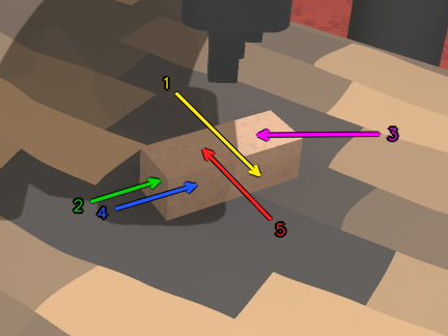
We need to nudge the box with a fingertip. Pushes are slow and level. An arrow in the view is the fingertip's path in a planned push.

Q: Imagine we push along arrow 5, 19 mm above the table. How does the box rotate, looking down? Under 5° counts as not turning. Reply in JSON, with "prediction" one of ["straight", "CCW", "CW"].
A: {"prediction": "CW"}
